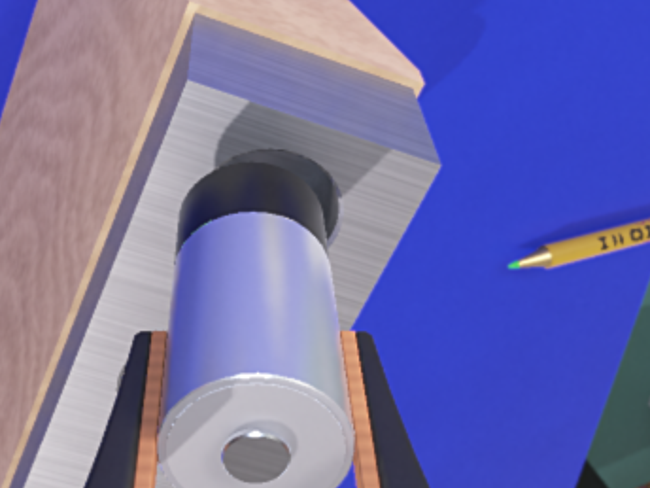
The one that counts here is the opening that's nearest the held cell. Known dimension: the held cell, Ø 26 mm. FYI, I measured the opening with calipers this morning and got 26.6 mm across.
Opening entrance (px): x=268, y=213
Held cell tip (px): x=250, y=222
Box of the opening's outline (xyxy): [198, 152, 339, 270]
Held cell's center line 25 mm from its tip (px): x=252, y=319
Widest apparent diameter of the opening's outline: 141 px
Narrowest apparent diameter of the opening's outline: 117 px
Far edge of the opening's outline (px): x=270, y=270
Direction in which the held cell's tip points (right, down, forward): [0.00, -0.42, 0.91]
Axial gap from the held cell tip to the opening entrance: 7.3 mm
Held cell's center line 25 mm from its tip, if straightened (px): x=252, y=319
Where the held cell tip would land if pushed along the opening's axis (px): x=250, y=199
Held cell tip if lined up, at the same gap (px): x=270, y=236
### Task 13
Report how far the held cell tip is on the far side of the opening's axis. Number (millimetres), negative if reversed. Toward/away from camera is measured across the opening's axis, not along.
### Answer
-3.3
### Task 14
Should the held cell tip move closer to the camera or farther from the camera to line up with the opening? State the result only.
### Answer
Farther
